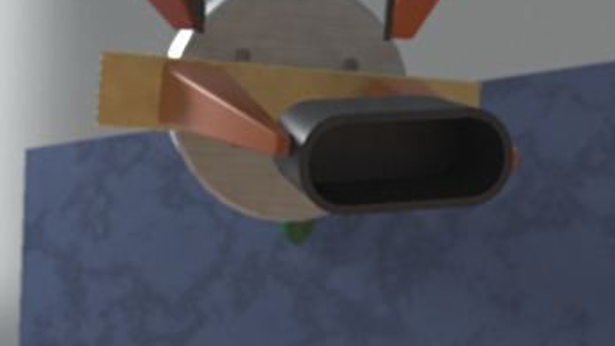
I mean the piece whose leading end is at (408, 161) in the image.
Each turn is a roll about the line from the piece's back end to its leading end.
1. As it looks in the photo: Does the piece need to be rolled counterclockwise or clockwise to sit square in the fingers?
Clockwise

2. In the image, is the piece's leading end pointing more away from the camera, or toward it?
Toward

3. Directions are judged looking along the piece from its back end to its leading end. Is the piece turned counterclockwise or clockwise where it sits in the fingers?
Clockwise
